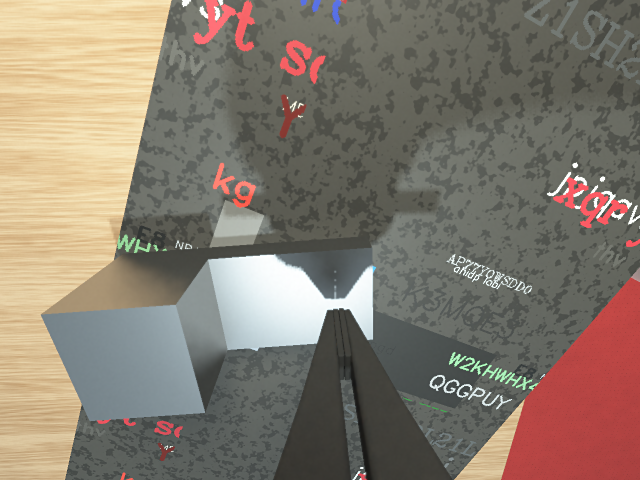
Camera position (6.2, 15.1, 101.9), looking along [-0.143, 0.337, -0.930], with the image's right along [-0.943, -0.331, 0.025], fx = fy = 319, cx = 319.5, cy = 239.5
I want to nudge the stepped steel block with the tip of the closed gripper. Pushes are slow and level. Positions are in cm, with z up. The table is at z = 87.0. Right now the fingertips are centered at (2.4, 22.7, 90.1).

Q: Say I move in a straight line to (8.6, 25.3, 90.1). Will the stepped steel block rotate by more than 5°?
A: No.

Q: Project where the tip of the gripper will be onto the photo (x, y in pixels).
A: (185, 329)

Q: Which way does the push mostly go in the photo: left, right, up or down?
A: left

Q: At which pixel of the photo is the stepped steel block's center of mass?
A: (205, 314)

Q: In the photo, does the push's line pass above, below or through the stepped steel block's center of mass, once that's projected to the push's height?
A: Through it
